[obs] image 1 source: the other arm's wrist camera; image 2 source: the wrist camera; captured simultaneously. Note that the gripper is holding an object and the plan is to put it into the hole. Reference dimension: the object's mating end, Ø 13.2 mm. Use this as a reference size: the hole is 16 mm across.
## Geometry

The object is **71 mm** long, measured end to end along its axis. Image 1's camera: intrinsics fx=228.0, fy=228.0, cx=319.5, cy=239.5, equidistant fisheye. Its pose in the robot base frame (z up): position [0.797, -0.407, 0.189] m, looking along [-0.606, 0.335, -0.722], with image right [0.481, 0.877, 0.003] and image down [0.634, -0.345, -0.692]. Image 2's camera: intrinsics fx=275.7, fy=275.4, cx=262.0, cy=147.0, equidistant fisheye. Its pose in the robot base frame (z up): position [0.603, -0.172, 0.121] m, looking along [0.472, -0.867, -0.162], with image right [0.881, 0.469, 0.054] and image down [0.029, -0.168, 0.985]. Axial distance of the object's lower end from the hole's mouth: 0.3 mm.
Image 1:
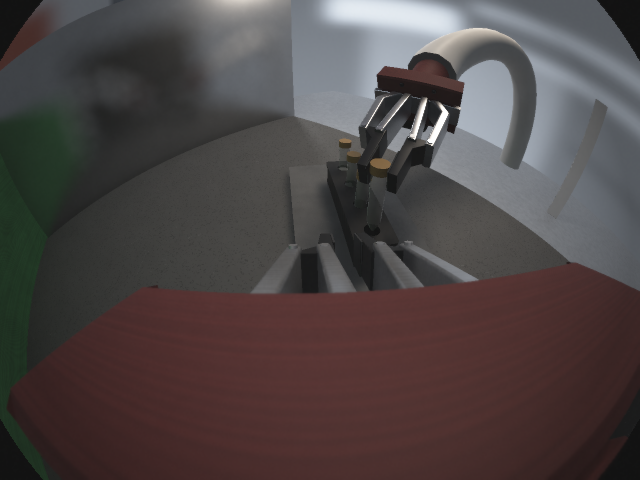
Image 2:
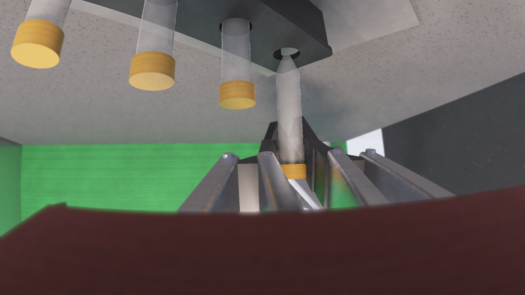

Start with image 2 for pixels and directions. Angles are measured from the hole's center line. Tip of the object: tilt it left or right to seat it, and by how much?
Left by 2.1°

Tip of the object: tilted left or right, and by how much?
Right by 2.1°

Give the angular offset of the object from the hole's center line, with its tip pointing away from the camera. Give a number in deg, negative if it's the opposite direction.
-4.3

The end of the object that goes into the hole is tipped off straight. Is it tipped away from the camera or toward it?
toward

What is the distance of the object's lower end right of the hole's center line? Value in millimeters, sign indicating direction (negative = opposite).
0
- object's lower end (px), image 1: (372, 229)
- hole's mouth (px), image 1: (372, 229)
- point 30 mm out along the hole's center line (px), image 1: (377, 204)
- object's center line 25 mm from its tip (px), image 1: (375, 209)
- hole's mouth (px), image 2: (286, 54)
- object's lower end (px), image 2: (286, 54)
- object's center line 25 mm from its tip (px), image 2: (288, 95)
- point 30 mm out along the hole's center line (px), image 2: (291, 102)
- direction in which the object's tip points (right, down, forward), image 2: [-0.03, -1.00, 0.08]
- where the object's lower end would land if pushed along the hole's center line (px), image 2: (286, 54)
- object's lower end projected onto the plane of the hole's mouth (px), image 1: (372, 229)
